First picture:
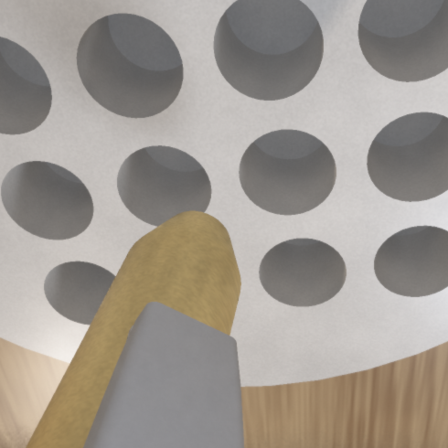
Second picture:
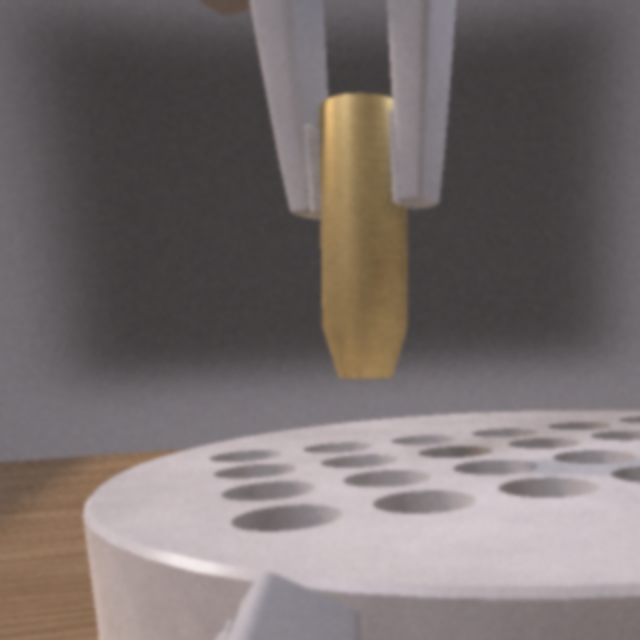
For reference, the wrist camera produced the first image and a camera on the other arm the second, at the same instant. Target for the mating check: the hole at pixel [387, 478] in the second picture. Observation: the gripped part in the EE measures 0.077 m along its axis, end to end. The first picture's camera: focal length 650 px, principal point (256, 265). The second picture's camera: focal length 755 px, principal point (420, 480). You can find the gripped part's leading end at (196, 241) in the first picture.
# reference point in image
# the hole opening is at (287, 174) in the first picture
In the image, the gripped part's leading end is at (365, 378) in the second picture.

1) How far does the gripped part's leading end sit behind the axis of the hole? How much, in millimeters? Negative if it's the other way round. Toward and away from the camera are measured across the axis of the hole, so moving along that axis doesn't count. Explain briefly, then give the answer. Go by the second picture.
The second picture: leading end at (365, 378), hole at (387, 478)
The first picture: leading end at (196, 241), hole at (287, 174)
Let g be the gap along the axis, d the offset away from the second picture's camera, and s the offset to the right in the second picture
s ≈ -4.8 mm
In the second picture it looks 30.6 mm out along the axis: 0.98 g + 0.19 d = 30.6
In the first picture it looks -20.6 mm across the axis (right is positive): -1.0 d + 0.1 s = -20.6
Solving: g = 27.3 mm, d = 20.1 mm
So: 20.1
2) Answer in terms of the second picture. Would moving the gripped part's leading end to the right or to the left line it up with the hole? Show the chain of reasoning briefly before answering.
Leading end at (365, 378), hole at (387, 478)
Gap along the axis ≈ 27.3 mm
Pushed straight in, it lands at (370, 466)
Its miss has a component of 16.2 px to the left
Scale that way ≈ 3.37 px/mm
Offset = 16.2 / 3.37 = 4.8 mm
So: Right
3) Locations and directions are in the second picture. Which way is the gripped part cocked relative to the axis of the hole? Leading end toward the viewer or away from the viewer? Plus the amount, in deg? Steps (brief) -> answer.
If it were straight, the gripped part would be seen about 87° from end-on
It's seen about 91° from end-on
Its tail end leans 91 - 87 = 4° away from the viewer, so its leading end points toward the viewer
So: Toward, 4°
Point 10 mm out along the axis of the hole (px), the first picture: (286, 194)
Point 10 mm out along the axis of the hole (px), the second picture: (385, 443)
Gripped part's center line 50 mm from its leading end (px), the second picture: (363, 207)
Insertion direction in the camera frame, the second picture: [0.04, 0.98, 0.19]
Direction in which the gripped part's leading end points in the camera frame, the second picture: [0.00, 0.99, 0.11]
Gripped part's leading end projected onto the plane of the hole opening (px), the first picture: (209, 181)
